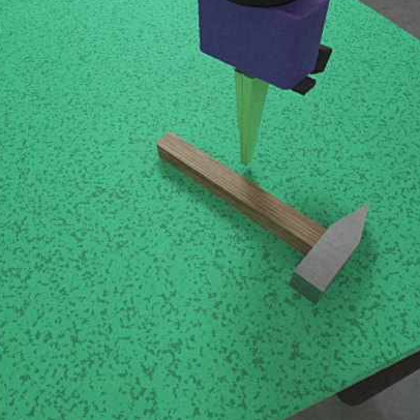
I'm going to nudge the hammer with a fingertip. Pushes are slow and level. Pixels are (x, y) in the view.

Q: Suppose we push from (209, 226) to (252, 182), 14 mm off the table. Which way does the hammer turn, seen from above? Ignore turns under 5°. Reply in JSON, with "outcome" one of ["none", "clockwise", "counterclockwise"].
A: {"outcome": "clockwise"}
